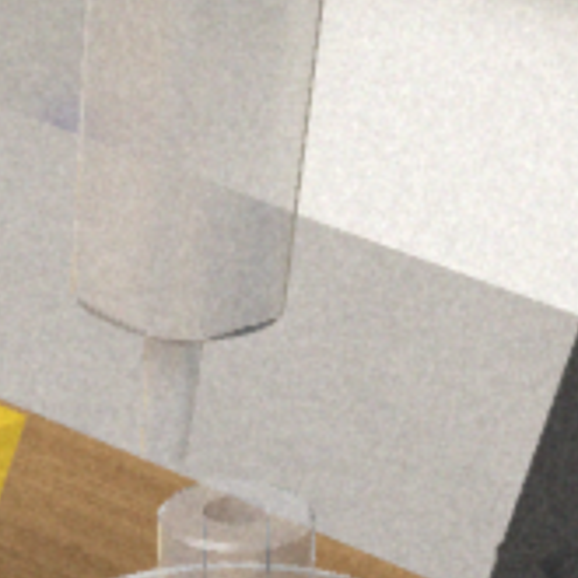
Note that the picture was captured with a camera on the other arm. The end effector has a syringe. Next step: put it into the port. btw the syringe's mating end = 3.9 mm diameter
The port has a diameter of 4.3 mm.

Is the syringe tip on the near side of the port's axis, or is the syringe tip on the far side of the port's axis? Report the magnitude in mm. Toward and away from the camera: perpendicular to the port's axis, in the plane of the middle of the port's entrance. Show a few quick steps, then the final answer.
Tip at (164, 452), port at (236, 510)
Gap along the axis ≈ 1.1 mm
Pushed straight in, it lands at (164, 466)
Its miss has a component of 44.7 px to the far side
Scale that way ≈ 6.25 px/mm
Offset = 44.7 / 6.25 = 7.2 mm
So: far side, 7.2 mm
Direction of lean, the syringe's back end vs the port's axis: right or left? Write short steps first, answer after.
Tip at (164, 452)
20 mm back along its center line: (188, 181)
If it were straight, that would be at (159, 170)
The difference has a component of 29.9 px right
At about 15.56 px/mm, that's 29.9 / 15.56 = 1.9 mm
Its back end leans asin(1.9 / 20) = 5° that way, so its tip points left
So: right
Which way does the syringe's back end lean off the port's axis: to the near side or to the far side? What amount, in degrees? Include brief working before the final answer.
If it were straight, the syringe would be seen about 66° from end-on
It's seen about 60° from end-on
Its back end leans 66 - 60 = 6° to the near side, so its tip points to the far side
So: near side, 6°
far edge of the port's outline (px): (235, 496)
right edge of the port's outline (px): (269, 509)
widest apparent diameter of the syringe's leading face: 45 px
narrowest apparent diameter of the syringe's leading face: 22 px
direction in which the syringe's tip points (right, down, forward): [-0.10, 0.87, 0.48]
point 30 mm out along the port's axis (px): (236, 50)
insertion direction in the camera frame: [0.00, 0.92, 0.39]
